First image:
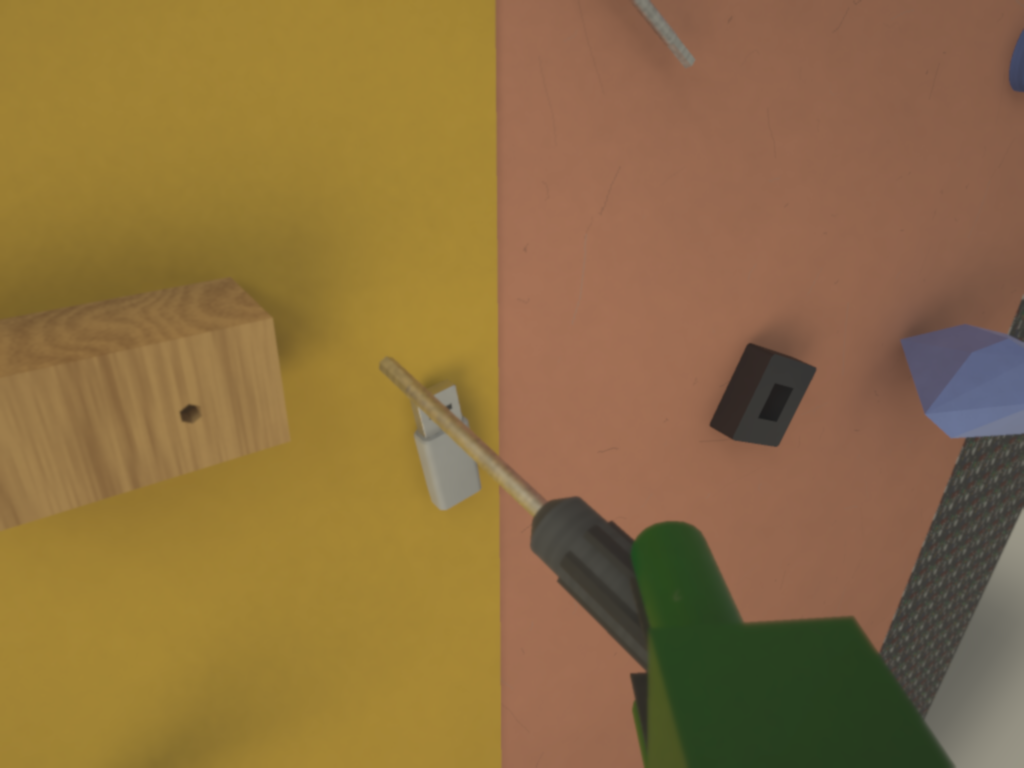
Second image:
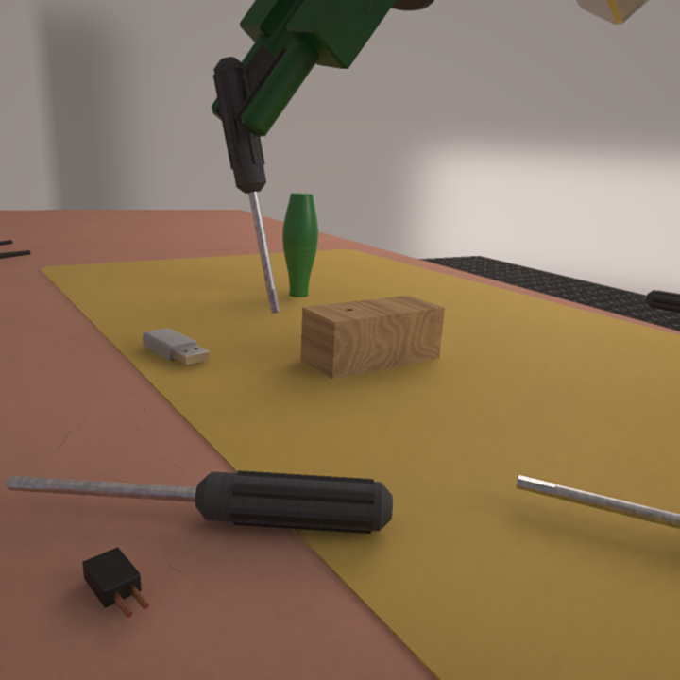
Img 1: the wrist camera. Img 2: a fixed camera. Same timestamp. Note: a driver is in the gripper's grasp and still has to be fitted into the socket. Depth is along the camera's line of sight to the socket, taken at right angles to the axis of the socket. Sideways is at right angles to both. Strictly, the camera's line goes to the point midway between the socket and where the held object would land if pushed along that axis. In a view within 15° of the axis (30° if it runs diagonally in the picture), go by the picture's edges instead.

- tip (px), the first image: [385, 362]
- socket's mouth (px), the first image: [190, 413]
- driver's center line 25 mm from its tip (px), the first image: [458, 431]
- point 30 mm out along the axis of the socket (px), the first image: [242, 496]
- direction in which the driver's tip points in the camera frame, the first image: [-0.65, -0.55, 0.53]
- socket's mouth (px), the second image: [349, 309]
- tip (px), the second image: [275, 312]
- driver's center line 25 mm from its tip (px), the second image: [264, 253]
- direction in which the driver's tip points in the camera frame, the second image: [0.16, 0.97, 0.19]
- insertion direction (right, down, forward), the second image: [-0.05, 0.95, 0.30]
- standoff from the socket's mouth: 3 mm
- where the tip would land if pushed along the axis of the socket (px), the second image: [275, 319]
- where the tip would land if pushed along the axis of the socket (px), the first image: [379, 357]
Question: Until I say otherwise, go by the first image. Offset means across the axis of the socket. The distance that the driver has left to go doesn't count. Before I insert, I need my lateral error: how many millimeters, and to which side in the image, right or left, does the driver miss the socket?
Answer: 34 mm, right
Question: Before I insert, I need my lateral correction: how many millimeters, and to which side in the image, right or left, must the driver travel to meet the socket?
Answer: 34 mm, left
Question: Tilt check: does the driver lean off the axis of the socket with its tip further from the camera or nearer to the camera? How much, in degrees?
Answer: 14° nearer
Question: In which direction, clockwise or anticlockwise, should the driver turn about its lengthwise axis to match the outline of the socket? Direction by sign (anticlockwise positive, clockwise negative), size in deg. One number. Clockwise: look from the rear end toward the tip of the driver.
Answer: 0
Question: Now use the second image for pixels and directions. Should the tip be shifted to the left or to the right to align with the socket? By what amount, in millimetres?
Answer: 32 mm right
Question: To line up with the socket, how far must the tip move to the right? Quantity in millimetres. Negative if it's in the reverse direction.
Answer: 32
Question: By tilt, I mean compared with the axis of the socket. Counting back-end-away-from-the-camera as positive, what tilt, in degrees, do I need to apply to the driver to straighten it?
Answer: -7 degrees
